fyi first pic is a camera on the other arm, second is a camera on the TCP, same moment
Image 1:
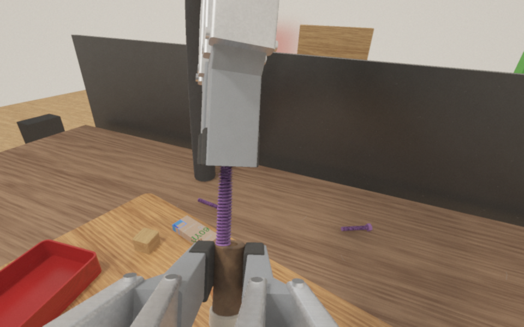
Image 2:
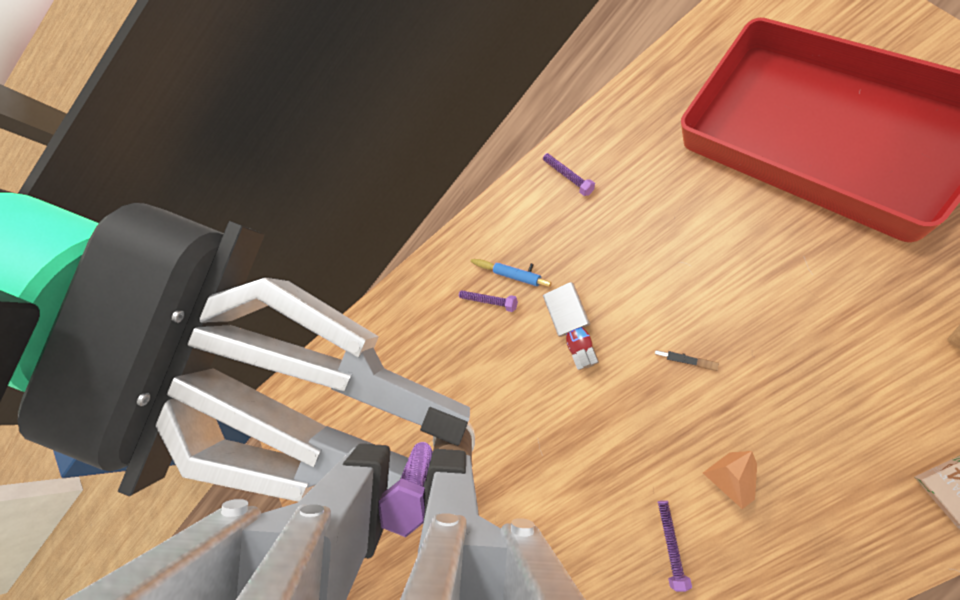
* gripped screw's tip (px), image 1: [223, 244]
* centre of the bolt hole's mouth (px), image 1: [230, 243]
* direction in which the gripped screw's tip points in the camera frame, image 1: [-0.04, 1.00, -0.02]
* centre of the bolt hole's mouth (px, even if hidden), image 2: [450, 466]
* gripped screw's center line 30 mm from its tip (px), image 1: [225, 186]
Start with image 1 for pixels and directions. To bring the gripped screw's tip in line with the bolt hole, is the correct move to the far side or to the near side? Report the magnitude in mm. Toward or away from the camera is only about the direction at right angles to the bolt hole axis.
far side, 12.4 mm
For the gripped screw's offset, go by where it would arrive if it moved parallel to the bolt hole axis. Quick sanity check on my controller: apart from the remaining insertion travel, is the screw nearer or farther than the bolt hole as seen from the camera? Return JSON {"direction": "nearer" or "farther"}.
{"direction": "nearer"}
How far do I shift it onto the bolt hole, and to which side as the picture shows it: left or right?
3.8 mm to the right
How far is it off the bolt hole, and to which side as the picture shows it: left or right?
3.8 mm to the left
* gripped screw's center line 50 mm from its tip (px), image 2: [404, 503]
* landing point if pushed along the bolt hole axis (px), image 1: [222, 251]
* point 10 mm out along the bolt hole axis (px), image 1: [230, 226]
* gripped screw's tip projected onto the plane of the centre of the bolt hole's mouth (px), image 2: [423, 449]
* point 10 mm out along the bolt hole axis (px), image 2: [449, 475]
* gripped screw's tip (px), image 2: [422, 451]
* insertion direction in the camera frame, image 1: [-0.04, 1.00, -0.02]
